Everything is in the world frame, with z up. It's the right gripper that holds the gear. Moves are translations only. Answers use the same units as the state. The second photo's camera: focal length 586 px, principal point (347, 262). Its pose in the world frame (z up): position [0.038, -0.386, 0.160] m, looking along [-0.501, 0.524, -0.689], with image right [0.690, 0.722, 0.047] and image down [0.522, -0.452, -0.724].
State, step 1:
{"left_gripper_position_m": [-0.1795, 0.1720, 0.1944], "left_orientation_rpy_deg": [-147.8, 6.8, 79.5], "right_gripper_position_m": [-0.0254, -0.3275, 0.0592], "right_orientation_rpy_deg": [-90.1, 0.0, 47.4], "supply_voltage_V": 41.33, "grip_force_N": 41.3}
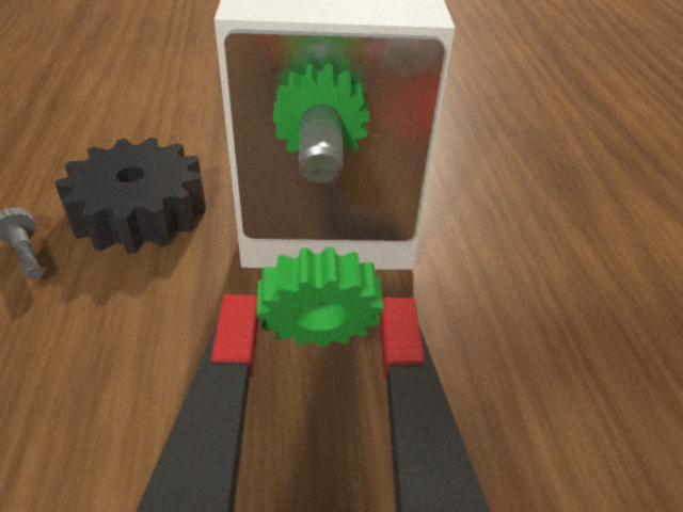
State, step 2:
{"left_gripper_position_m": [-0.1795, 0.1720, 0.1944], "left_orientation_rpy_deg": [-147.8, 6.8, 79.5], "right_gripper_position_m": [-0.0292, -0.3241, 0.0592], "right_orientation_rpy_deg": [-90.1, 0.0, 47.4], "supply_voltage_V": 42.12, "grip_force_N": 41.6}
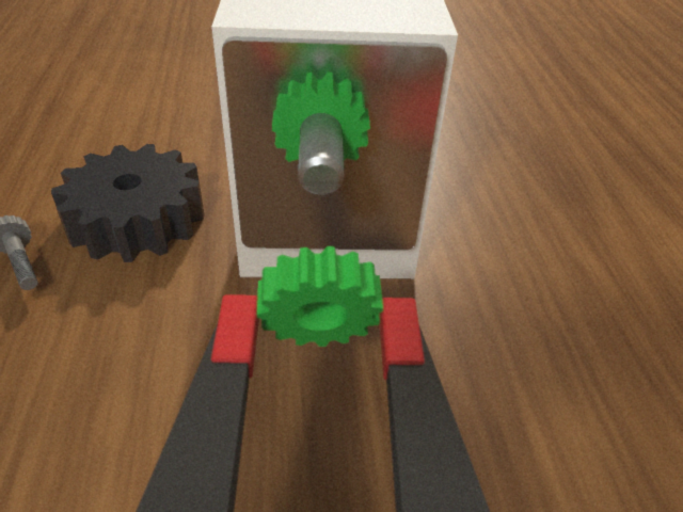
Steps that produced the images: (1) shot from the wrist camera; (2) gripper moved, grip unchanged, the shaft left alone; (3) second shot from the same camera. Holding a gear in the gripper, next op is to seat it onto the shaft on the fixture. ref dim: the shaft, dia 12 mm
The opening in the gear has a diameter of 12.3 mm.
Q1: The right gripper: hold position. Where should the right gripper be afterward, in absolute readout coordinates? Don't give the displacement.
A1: [-0.0292, -0.3241, 0.0592]
